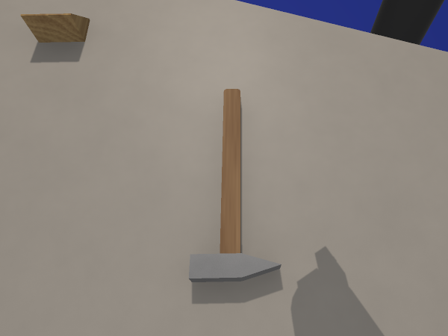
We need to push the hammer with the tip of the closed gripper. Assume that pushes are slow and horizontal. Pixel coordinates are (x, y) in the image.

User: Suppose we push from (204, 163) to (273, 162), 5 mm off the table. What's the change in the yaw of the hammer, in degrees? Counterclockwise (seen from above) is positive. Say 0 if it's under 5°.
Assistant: -34
